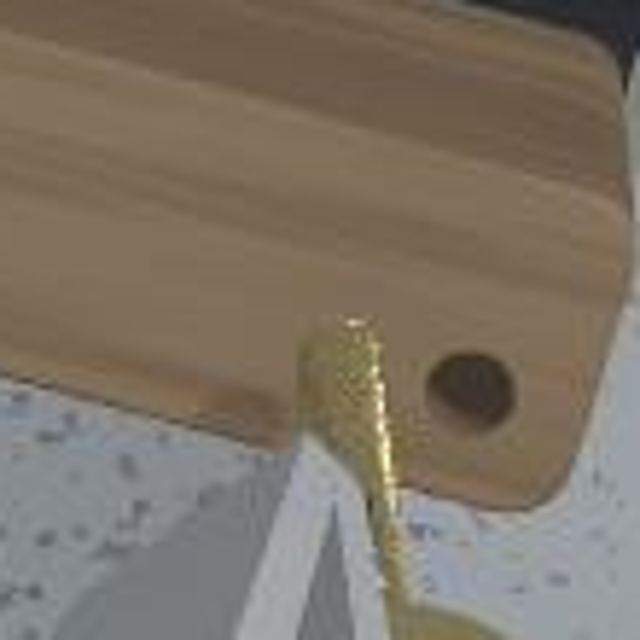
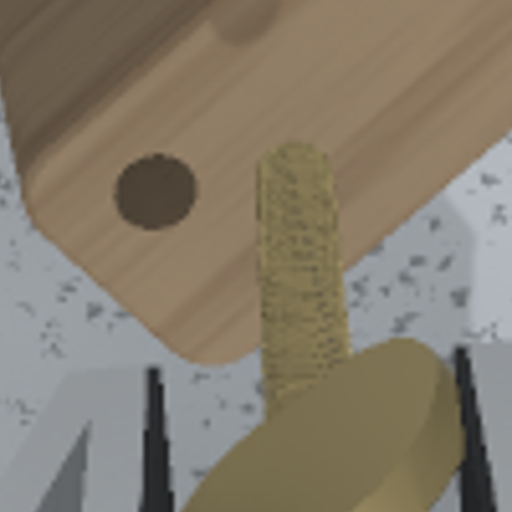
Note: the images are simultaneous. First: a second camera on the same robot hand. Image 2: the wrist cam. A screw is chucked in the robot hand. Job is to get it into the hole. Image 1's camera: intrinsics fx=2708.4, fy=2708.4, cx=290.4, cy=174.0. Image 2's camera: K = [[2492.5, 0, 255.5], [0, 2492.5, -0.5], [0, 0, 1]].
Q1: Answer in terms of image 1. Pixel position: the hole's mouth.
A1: (469, 393)
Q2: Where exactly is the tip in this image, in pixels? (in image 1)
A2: (338, 353)
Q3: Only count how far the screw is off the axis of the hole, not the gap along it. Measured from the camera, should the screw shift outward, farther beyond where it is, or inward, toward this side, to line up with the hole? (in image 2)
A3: Outward
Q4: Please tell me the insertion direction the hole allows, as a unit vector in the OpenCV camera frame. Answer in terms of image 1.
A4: [0.09, -0.29, 0.95]
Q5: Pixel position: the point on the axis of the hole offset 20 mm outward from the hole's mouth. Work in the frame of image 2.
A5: (196, 322)
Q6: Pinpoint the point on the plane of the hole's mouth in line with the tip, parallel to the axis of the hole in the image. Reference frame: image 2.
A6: (276, 134)
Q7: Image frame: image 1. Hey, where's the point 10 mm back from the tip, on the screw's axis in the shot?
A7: (344, 424)
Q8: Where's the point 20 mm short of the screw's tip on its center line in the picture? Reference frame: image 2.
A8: (303, 314)
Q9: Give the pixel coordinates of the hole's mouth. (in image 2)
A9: (155, 192)
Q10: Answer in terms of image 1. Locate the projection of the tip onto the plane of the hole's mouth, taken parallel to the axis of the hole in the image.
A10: (346, 318)
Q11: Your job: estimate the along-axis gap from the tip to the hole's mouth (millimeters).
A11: 7
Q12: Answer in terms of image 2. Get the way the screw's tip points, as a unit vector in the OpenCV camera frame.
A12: [-0.02, -0.41, 0.91]
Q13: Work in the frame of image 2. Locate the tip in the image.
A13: (294, 174)
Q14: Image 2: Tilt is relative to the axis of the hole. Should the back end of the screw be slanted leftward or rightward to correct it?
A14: It should be slanted rightward.
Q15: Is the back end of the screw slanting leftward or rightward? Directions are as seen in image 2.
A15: It slants leftward.
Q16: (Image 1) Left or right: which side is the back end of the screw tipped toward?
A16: Right
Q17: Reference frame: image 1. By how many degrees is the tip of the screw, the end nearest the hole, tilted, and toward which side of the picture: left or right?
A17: 7° to the left
